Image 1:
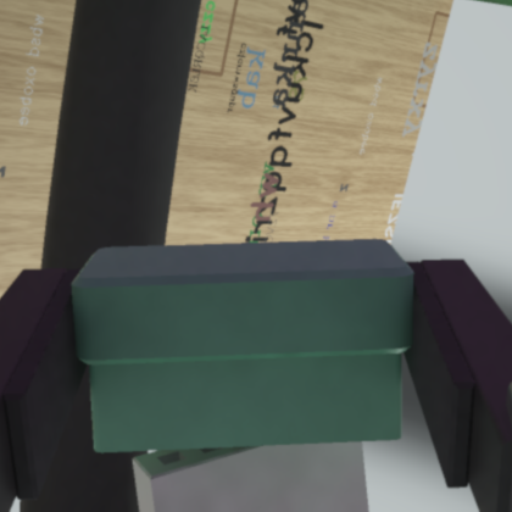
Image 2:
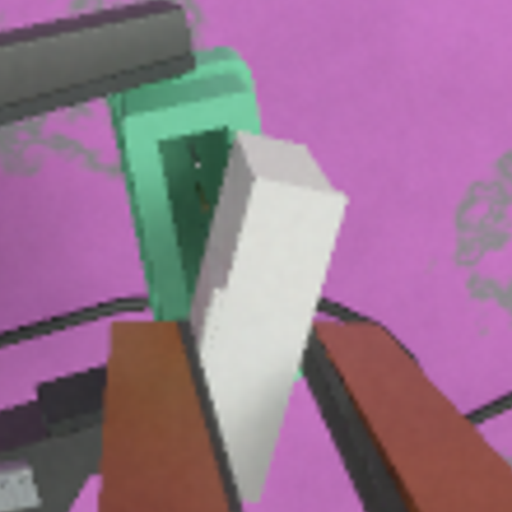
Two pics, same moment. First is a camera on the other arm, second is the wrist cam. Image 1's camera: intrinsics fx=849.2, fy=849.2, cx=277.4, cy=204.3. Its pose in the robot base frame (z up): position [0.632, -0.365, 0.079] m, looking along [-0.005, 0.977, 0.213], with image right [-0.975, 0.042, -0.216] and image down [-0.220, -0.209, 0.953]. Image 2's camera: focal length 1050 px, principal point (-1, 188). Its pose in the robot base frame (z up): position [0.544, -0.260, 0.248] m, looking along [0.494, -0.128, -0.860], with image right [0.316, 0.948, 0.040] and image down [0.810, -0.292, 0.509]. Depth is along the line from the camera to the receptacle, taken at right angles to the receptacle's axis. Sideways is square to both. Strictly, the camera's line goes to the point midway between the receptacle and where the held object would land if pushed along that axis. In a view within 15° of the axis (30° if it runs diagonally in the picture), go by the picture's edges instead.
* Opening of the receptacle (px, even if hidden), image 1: (248, 419)
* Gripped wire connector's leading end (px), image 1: (248, 435)
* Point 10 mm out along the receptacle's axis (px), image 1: (250, 484)
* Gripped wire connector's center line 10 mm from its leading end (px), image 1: (256, 499)
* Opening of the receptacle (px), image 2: (215, 254)
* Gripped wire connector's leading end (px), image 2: (237, 260)
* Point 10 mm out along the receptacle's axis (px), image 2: (225, 284)
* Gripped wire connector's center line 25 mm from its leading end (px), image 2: (254, 334)
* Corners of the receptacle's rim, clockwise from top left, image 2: (156, 140), (228, 125), (270, 360), (202, 372)
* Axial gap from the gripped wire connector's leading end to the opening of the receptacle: 3.5 mm
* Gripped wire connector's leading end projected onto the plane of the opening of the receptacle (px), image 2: (233, 250)
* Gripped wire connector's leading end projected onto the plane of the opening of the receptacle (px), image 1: (247, 412)
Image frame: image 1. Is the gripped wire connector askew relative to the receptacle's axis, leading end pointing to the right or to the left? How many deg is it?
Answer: Left, 5°
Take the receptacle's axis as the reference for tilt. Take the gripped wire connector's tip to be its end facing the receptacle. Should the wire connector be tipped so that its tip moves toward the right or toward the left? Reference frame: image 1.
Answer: Its tip should move toward the right.
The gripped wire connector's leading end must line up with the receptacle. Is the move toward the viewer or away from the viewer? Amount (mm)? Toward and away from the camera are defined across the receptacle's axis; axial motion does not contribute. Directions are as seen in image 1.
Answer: Toward, 2.4 mm
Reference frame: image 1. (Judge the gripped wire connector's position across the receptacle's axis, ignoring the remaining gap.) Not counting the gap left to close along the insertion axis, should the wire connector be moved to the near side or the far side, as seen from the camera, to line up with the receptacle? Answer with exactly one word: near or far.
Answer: near
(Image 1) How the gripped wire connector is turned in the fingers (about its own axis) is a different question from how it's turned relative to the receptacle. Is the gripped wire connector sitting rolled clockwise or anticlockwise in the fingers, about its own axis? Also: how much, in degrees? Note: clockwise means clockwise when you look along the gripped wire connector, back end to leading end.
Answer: Clockwise, 11°
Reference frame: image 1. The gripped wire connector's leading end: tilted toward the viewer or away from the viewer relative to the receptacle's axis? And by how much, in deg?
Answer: Away, 3°
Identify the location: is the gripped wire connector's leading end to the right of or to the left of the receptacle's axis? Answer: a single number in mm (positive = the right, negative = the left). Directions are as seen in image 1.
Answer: 0.0
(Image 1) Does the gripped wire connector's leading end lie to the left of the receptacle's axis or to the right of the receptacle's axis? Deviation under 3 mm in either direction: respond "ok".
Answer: ok
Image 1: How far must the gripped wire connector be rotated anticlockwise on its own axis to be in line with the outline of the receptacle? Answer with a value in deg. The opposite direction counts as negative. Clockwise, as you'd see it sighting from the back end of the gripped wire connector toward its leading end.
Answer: 24
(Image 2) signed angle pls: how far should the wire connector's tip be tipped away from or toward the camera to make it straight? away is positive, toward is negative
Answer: -5°
